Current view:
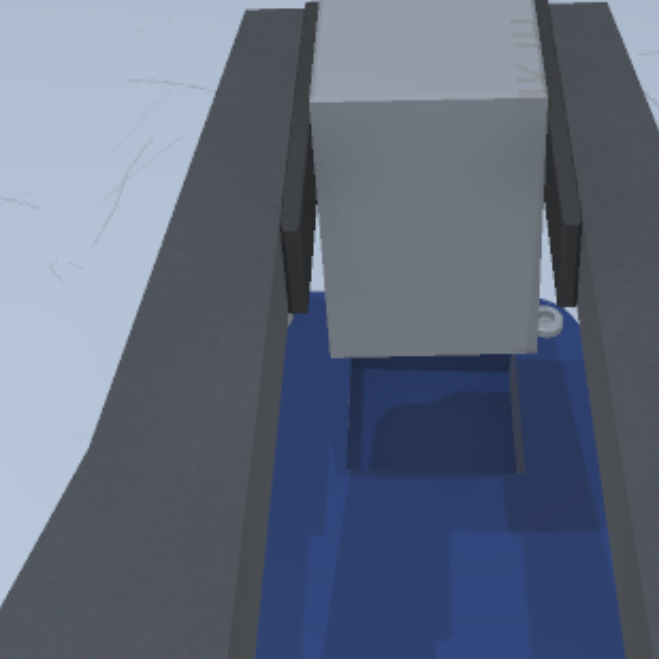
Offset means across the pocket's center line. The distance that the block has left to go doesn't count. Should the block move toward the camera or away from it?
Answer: away
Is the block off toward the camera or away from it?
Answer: toward
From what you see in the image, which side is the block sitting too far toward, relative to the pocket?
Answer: The left
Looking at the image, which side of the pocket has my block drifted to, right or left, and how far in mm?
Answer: Left, 1.6 mm
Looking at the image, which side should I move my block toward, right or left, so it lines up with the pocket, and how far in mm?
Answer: Right, 1.6 mm
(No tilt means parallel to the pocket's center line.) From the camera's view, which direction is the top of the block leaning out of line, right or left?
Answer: Left
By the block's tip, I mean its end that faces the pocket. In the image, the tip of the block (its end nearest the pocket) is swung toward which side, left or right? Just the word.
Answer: right
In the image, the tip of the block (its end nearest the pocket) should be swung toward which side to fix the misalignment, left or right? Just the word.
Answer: left
